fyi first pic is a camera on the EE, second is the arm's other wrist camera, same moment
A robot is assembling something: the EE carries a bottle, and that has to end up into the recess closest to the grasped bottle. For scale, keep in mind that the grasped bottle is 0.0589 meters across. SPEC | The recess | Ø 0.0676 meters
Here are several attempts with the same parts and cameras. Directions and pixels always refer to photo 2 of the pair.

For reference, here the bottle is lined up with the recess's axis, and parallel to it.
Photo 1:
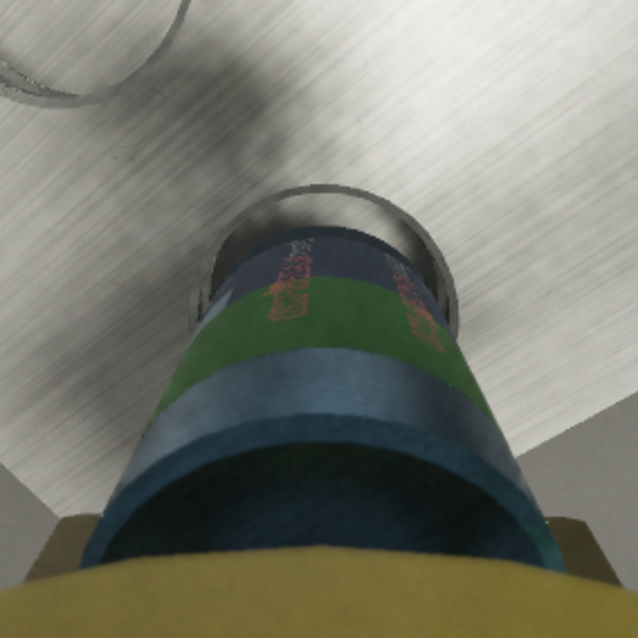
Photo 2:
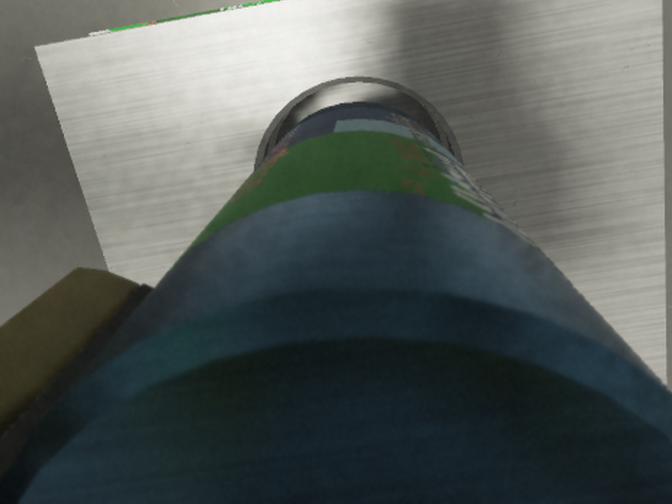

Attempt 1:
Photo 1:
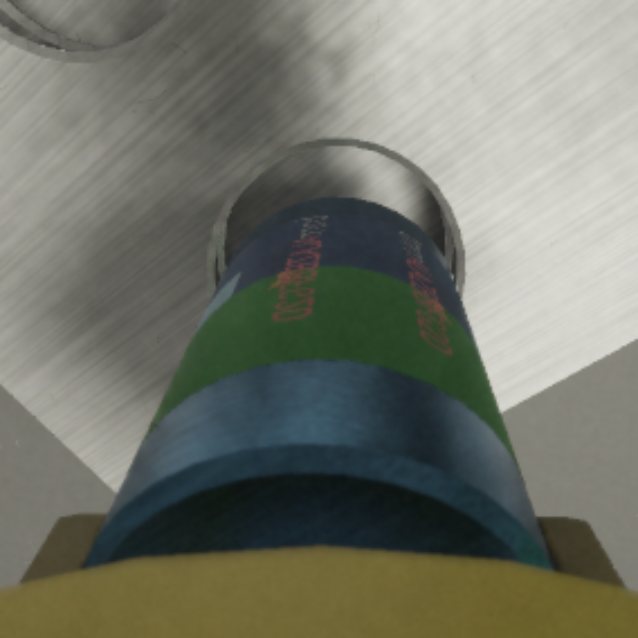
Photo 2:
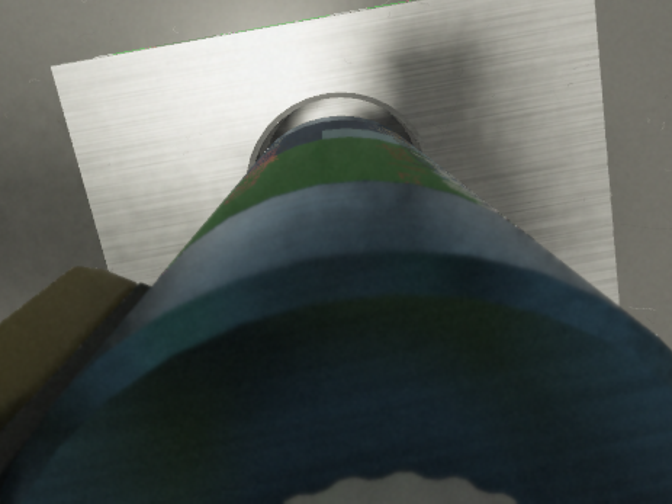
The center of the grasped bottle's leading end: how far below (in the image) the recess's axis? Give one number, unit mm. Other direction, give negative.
-0.1

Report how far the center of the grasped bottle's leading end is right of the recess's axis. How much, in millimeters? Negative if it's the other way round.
0.1

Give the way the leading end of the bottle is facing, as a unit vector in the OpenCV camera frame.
[-0.06, -0.17, 0.98]

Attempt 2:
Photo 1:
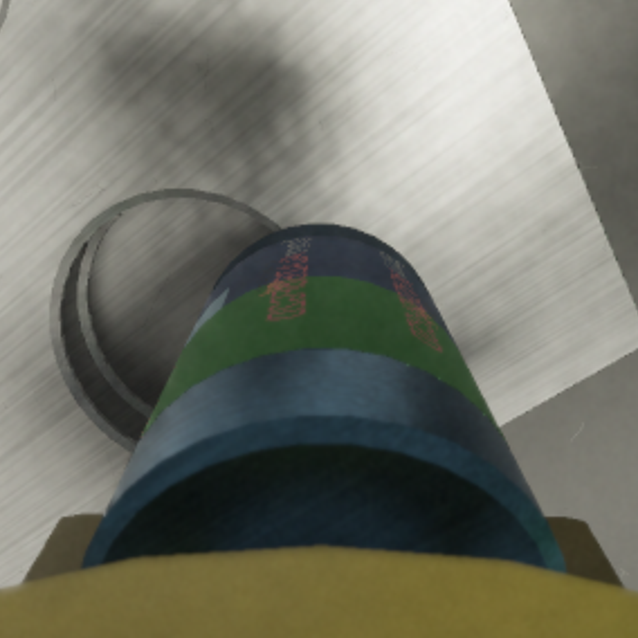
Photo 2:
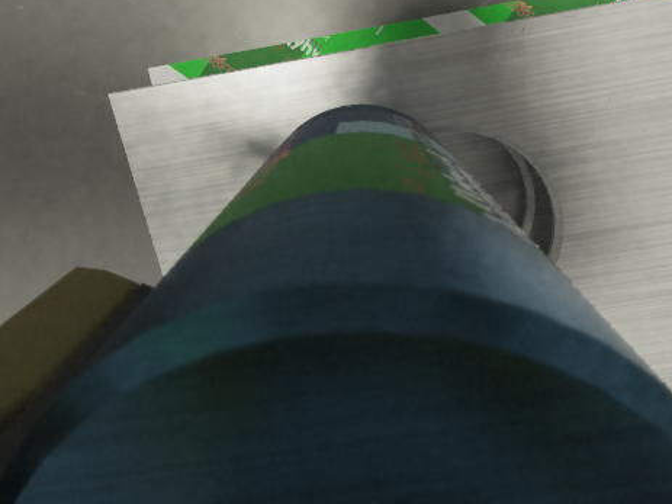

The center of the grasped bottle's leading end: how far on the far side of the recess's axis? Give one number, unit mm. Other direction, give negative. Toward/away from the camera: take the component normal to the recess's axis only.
-20.9

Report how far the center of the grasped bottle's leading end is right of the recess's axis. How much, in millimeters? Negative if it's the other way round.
-23.1

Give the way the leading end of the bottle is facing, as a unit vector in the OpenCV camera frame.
[0.02, -0.22, 0.98]
